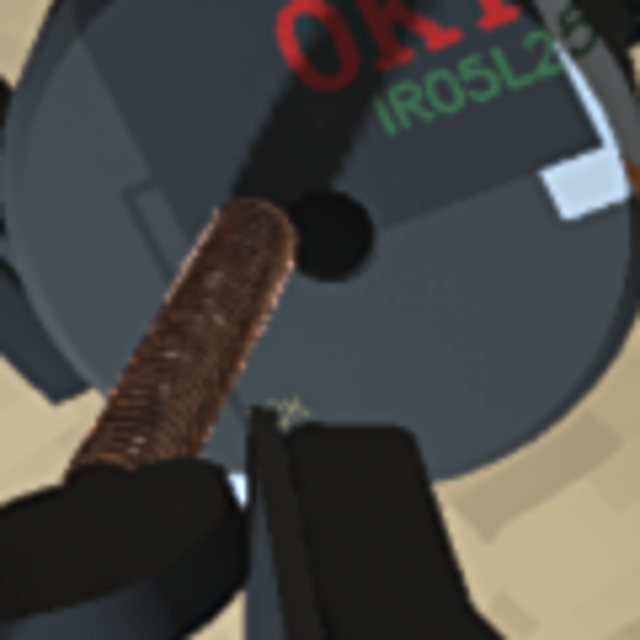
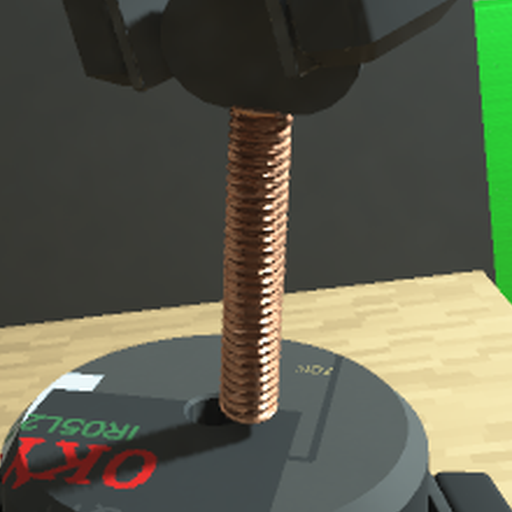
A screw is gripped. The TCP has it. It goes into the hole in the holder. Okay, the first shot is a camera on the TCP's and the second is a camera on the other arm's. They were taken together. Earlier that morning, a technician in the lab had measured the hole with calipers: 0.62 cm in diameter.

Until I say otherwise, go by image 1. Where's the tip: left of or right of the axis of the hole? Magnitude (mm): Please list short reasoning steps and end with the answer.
Tip at (254, 238), hole at (328, 235)
Gap along the axis ≈ 1.9 mm
Pushed straight in, it lands at (256, 223)
Its miss has a component of 72.5 px left
Scale that way ≈ 15.2 px/mm
Offset = 72.5 / 15.2 = 4.8 mm
So: 4.8 mm left

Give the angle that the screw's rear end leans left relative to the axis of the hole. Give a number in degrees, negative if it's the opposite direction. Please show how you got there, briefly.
Tip at (254, 238)
30 mm back along its center line: (125, 479)
If it were straight, that would be at (206, 532)
The difference has a component of 87.4 px left
At about 19.17 px/mm, that's 87.4 / 19.17 = 4.6 mm
Its rear end leans asin(4.6 / 30) = 9° that way, so its tip points right
So: +9

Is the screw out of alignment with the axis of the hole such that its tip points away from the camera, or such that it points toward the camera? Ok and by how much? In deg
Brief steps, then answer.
Tip at (254, 238)
30 mm back along its center line: (125, 479)
If it were straight, that would be at (206, 532)
The difference has a component of 31.9 px toward the camera
At about 16.67 px/mm, that's 31.9 / 16.67 = 1.9 mm
Its rear end leans asin(1.9 / 30) = 4° that way, so its tip points away from the camera
So: 4° away
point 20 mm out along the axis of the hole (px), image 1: (311, 413)
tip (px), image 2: (248, 407)
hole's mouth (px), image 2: (216, 408)
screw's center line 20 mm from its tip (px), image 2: (255, 230)
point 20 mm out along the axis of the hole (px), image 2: (210, 227)
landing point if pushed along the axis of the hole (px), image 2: (248, 424)

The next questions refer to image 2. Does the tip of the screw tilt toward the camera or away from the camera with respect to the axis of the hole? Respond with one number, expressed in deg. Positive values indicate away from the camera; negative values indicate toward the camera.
+9

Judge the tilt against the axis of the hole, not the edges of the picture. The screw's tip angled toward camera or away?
away
